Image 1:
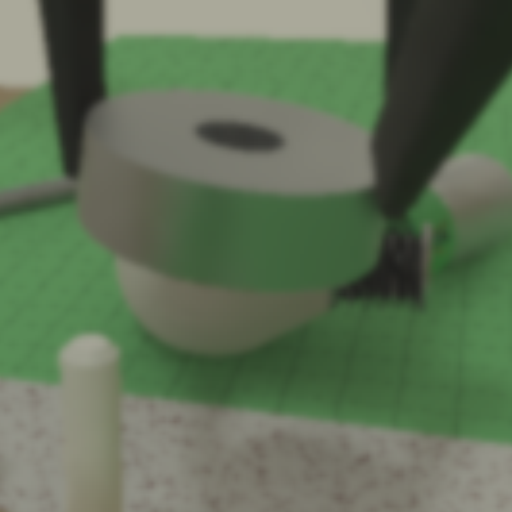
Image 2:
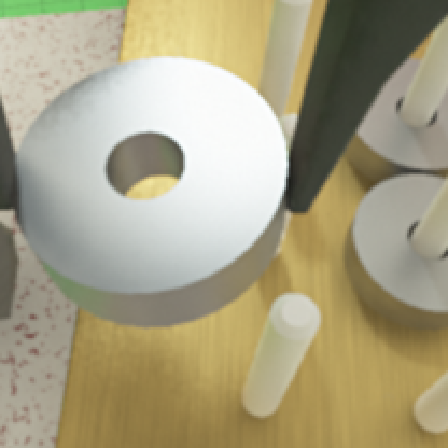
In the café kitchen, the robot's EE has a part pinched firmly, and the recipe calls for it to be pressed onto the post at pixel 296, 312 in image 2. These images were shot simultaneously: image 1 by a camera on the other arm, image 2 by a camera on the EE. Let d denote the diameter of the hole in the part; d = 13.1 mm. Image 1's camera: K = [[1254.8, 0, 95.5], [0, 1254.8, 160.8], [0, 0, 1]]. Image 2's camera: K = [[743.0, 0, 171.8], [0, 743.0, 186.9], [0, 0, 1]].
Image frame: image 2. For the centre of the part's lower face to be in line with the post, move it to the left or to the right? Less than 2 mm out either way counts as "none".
Right
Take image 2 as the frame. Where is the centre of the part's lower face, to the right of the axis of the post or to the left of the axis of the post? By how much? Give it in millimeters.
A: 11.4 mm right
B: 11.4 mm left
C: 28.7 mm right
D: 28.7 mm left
D
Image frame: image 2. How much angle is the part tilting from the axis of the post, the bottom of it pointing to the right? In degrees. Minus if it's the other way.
9
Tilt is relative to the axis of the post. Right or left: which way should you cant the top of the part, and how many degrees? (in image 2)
Right, 9 degrees
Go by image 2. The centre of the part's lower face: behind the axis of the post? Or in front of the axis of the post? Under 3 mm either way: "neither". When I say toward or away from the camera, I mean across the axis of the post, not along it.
neither
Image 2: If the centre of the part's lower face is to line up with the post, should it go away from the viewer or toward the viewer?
Toward
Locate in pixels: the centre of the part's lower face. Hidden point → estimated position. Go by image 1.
(226,227)
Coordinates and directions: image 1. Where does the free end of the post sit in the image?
(89,342)
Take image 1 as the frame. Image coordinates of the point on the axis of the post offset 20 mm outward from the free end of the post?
(86,227)
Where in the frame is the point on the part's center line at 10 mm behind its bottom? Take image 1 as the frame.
(236,162)
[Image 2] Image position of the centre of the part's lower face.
(158,208)
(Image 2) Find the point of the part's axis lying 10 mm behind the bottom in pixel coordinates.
(149,177)
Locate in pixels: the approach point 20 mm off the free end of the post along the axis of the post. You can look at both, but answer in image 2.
(315,269)
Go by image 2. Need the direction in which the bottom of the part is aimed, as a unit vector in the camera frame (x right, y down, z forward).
[0.13, 0.52, 0.84]
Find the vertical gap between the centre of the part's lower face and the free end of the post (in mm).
26.4 mm
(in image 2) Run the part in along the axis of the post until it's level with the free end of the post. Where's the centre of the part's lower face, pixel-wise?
(158,273)
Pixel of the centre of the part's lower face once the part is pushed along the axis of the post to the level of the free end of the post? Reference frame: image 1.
(225,393)
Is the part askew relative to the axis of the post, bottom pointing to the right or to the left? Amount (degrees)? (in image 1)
Left, 8°
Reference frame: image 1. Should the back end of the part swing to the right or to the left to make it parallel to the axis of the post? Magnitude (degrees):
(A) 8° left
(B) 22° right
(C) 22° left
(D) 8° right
A
